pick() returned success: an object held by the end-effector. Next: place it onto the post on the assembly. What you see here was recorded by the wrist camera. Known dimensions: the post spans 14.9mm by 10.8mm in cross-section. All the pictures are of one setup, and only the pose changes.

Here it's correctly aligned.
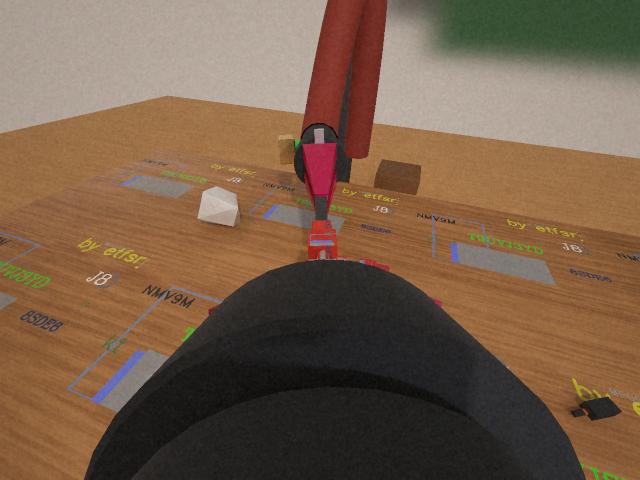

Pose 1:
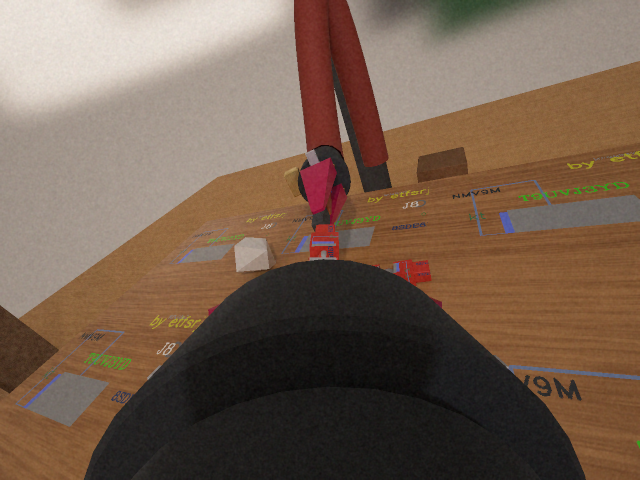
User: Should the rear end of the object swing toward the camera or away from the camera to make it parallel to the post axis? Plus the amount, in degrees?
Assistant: toward, 1°

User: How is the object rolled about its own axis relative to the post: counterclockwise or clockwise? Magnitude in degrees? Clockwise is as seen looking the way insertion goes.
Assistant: clockwise, 22°

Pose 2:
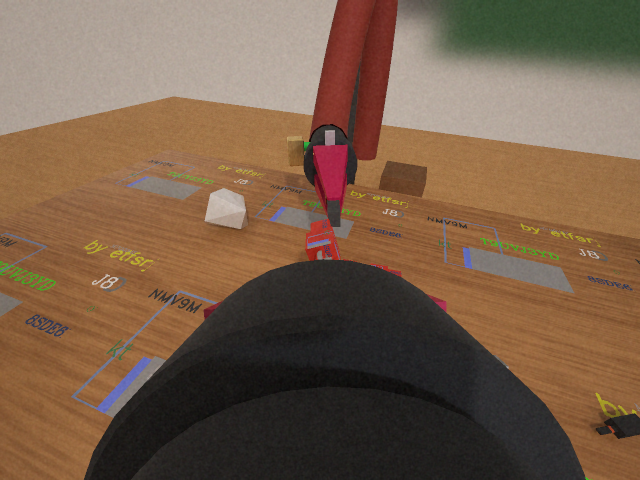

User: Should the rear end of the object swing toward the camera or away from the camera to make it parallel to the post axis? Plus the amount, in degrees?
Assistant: 0°

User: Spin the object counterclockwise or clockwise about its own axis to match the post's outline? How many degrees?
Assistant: clockwise, 14°

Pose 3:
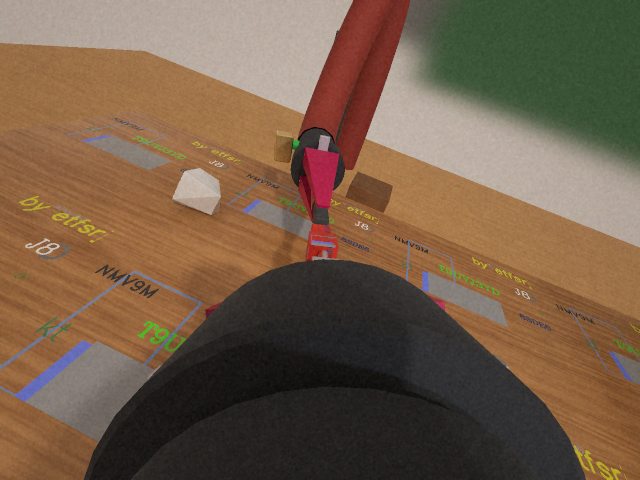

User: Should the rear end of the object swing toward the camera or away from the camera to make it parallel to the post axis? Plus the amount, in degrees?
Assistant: away, 5°

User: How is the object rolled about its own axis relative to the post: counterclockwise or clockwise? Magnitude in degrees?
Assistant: counterclockwise, 3°
